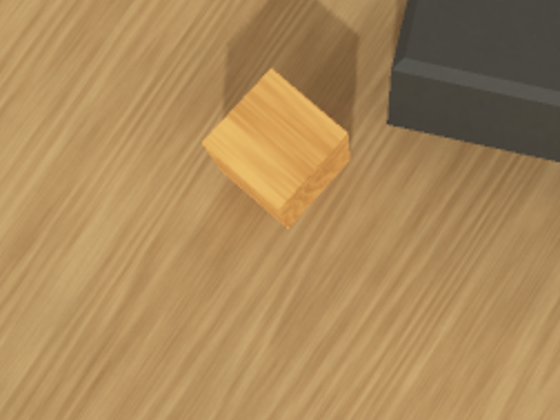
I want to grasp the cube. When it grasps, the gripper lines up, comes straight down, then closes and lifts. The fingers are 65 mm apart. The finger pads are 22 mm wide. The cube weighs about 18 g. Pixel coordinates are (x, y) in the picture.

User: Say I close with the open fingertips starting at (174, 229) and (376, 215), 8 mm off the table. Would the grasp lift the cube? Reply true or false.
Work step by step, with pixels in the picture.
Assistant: Way in: clear.
The fingers overlap it by 23 mm from their tips.
They meet a corner or a slope.
That's too steep for friction to hold.
Answer: false
